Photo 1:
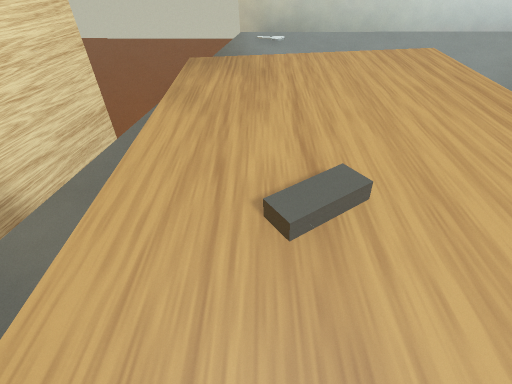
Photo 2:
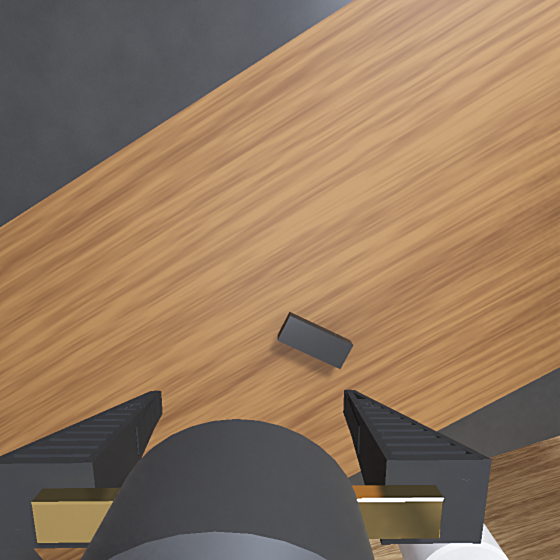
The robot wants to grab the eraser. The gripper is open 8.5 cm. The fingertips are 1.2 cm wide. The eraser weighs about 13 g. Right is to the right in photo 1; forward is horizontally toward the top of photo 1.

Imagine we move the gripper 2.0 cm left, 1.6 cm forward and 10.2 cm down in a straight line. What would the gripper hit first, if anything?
Nothing
